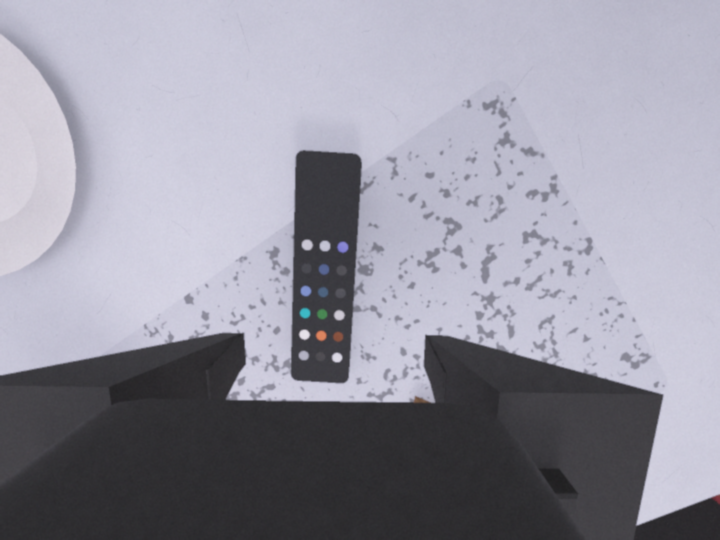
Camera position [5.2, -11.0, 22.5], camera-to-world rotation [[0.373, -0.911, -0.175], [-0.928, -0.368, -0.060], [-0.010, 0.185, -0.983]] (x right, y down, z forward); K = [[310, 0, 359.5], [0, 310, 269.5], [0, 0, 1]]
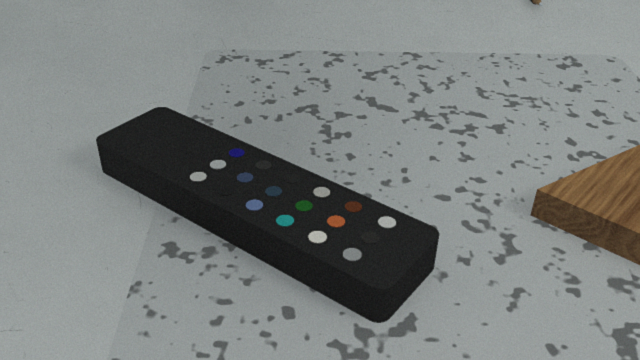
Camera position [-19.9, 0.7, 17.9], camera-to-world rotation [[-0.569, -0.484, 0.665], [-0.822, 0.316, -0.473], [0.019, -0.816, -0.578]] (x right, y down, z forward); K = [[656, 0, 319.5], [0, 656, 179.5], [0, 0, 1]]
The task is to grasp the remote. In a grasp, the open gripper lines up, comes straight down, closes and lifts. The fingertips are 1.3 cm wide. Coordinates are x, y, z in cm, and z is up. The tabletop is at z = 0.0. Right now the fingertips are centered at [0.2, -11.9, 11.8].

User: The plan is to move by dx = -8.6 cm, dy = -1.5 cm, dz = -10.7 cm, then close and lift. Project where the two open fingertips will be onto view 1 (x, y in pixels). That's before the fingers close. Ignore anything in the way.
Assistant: [282, 392] and [368, 393]

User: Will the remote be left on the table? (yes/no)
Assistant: yes

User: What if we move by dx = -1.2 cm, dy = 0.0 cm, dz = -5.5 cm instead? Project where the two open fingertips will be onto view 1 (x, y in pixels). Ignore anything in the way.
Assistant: [276, 323] and [395, 325]

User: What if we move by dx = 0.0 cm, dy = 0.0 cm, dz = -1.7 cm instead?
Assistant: [260, 330] and [416, 331]

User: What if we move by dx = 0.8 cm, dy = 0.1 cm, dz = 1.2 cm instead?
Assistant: [238, 340] and [439, 343]

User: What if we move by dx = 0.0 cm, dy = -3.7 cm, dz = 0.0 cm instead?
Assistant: [339, 383] and [514, 385]

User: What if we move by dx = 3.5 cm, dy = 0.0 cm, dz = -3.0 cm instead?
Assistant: [294, 250] and [443, 251]

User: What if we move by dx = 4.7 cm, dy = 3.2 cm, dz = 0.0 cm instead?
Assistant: [198, 193] and [394, 194]

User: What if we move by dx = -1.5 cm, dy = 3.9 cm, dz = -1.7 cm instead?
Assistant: [161, 329] and [316, 331]

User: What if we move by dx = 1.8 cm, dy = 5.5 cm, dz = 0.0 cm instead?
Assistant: [111, 248] and [299, 249]
